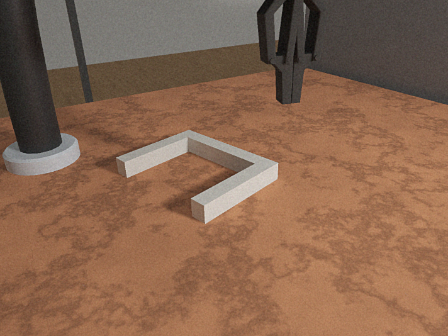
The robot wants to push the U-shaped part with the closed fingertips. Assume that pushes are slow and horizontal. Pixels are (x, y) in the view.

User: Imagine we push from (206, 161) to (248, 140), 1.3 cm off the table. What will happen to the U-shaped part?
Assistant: It slides along with almost no turn.
